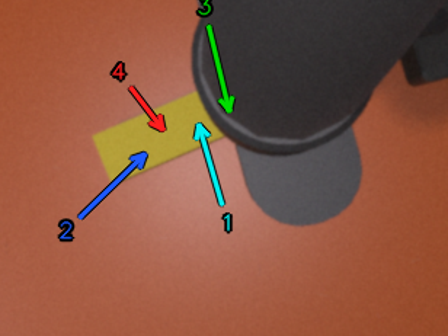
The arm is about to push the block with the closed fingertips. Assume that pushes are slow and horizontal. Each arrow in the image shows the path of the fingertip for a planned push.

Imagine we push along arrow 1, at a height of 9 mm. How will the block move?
It slides, and turns counterclockwise by about 25° (seen from above).
